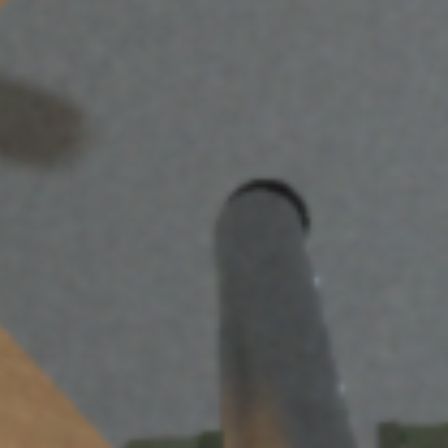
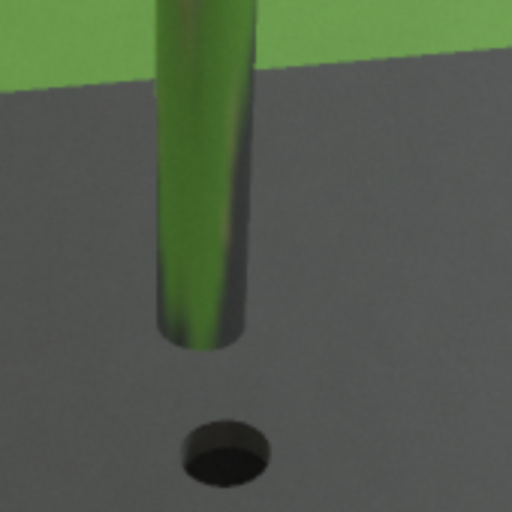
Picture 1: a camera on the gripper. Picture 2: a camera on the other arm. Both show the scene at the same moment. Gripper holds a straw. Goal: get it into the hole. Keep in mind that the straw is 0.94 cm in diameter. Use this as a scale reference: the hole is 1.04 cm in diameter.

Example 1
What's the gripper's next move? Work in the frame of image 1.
Swing the straw's back end 7.3° to the left, pivoting on its leading end. Shift the straw 1.0 mm to the left and 2.7 mm toward the bottom of the picture. Then guide it straight in.
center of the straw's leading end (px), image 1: (258, 234)
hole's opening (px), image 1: (264, 223)
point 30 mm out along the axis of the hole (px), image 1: (236, 287)
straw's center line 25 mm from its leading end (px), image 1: (266, 292)
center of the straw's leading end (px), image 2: (201, 323)
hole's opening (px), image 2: (225, 453)
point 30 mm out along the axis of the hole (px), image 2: (210, 250)
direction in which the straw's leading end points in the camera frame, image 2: [-0.12, 0.68, 0.72]
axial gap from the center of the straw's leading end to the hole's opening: 17.9 mm
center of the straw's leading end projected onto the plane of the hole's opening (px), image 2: (210, 438)
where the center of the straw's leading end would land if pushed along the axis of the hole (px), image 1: (273, 199)
